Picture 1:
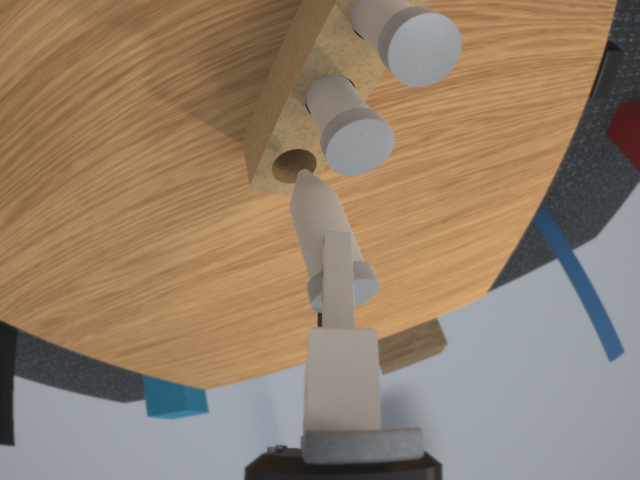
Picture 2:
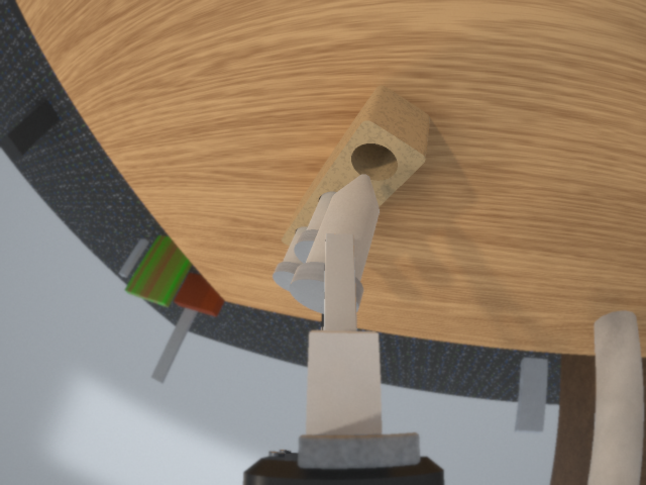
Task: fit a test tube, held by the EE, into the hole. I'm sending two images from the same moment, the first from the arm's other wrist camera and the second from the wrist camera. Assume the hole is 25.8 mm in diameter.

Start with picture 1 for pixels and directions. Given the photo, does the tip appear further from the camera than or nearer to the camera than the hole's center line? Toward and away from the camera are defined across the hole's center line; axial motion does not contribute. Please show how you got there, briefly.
Picture 1: tip at (303, 173), hole at (294, 167)
Picture 2: tip at (364, 178), hole at (374, 162)
Let g be the gap along the axis, d the offset away from picture 1's camera, and s the offset to the right in picture 1
s ≈ 3.5 mm
In picture 1 it looks 4.7 mm out along the axis: 0.69 g + 0.73 d - 0.01 s = 4.7
In picture 2 it looks 9.5 mm out along the axis: 0.64 g - 0.72 d + 0.25 s = 9.5
Solving: g = 10.1 mm, d = -3.0 mm
=> Nearer
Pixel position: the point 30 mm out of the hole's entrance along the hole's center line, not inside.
(307, 206)
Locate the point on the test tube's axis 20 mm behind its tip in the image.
(312, 200)
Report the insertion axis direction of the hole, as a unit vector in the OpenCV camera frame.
[-0.26, -0.81, 0.53]
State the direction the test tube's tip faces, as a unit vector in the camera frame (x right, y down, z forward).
[-0.26, -0.81, 0.53]
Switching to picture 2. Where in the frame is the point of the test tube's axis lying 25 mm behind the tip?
(353, 212)
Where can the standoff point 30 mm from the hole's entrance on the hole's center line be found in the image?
(362, 200)
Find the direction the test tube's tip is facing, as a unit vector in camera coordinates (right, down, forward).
[0.30, -0.78, 0.55]
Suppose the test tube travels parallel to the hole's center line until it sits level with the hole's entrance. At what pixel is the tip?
(368, 166)
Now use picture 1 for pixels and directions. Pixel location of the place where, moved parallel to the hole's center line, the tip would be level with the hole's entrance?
(299, 161)
